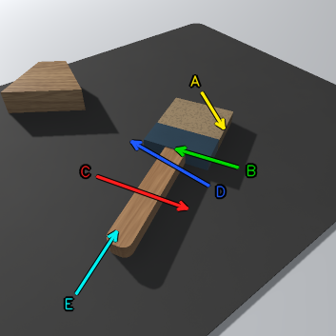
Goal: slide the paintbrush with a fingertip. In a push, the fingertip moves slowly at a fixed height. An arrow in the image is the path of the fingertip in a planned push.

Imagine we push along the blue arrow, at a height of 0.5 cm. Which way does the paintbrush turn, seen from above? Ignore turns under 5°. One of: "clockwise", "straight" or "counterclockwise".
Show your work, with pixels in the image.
The push goes from (208, 185) to (132, 141).
In the image, it goes mostly left.
The center of mass is at (178, 150).
The push's line passes below the center of mass.
Pushing left, below the center of mass, turns it clockwise.
Answer: clockwise
